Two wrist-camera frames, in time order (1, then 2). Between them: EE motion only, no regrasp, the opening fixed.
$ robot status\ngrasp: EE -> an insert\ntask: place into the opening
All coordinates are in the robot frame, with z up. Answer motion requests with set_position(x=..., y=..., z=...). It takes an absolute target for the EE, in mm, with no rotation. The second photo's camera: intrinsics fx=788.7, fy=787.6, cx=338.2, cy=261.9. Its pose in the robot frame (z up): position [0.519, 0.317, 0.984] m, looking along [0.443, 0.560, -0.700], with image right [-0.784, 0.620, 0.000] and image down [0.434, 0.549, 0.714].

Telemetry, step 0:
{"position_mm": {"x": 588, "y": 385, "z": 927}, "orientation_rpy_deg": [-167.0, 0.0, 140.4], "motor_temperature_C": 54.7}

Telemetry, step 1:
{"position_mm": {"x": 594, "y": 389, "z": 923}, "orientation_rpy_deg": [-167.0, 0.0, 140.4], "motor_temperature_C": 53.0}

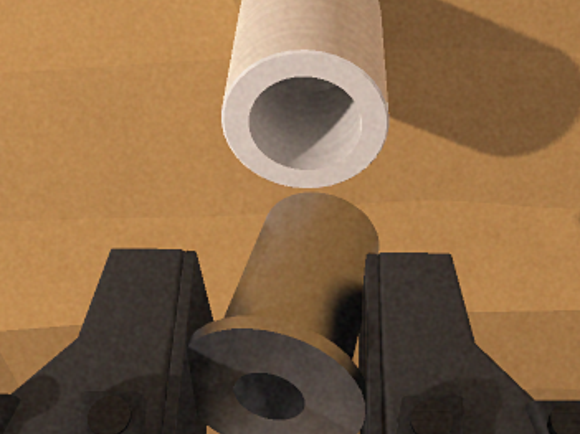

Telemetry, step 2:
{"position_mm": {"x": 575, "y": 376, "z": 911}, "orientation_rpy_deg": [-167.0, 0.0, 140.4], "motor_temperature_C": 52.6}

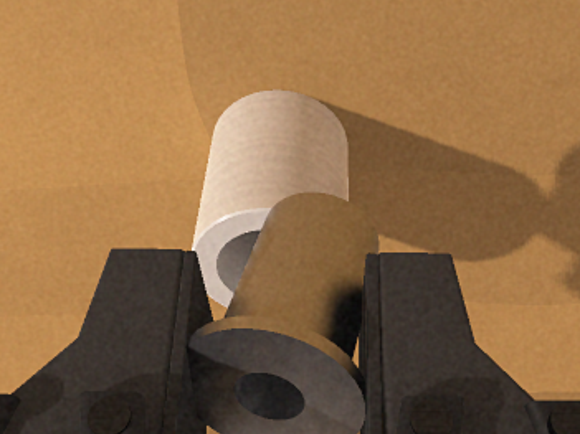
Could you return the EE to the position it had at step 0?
set_position(x=588, y=385, z=927)

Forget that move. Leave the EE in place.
set_position(x=575, y=376, z=911)
